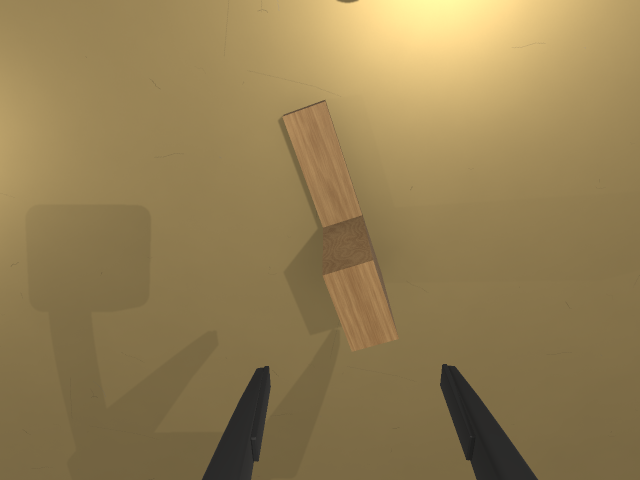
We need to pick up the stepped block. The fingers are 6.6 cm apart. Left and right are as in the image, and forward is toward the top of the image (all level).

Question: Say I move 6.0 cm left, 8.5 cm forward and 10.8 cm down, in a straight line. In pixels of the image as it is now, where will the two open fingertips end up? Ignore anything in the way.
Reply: (175, 114) and (296, 112)

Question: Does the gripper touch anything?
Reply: No
